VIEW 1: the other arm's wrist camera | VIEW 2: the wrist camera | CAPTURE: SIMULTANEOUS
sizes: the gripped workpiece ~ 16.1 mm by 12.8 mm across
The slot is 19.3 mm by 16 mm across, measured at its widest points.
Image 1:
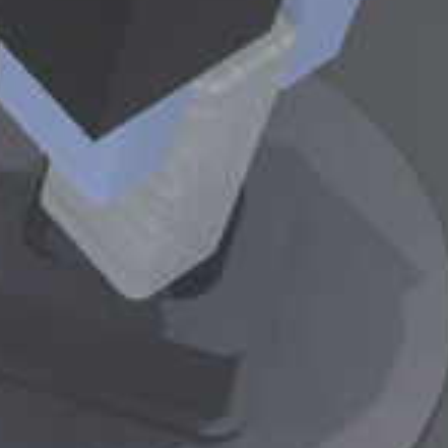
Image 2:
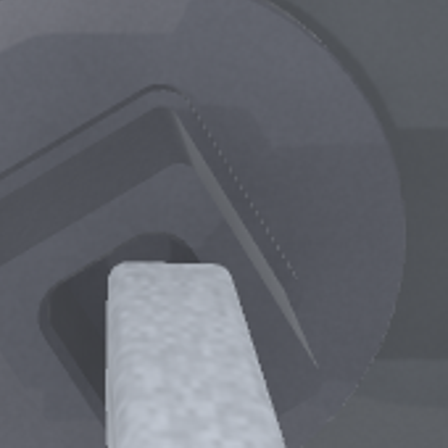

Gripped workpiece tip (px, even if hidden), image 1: (128, 224)
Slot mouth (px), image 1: (134, 212)
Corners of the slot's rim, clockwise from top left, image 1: (69, 127), (244, 178), (202, 300), (22, 246)
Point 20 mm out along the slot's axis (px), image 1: (150, 95)
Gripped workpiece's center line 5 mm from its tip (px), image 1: (136, 197)
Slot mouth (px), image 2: (147, 339)
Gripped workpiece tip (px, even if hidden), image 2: (168, 336)
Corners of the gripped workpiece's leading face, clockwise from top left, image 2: (115, 265), (224, 267), (221, 407), (112, 404)
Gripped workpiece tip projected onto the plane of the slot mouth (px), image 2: (166, 328)
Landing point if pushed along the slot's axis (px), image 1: (127, 229)
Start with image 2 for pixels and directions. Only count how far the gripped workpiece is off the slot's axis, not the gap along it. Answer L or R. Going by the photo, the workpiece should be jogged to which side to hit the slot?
L
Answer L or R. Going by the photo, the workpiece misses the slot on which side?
R
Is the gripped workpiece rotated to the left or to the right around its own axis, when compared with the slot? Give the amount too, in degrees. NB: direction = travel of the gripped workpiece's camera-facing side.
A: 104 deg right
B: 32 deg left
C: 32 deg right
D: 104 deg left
C
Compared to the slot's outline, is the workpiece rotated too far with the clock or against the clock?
with
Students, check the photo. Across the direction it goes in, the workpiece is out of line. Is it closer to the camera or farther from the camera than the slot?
Closer
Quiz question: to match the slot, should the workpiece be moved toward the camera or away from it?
Away from it
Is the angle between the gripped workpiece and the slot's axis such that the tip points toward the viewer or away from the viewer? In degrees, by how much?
Away, 5 deg
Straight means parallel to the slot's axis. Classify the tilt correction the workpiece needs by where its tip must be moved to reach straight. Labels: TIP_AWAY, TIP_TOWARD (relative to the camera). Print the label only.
TIP_TOWARD
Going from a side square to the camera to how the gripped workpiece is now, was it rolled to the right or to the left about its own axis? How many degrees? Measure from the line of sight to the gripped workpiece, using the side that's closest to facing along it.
Right, 10 deg
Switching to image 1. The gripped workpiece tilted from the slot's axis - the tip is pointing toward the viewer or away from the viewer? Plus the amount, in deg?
Away, 1 deg
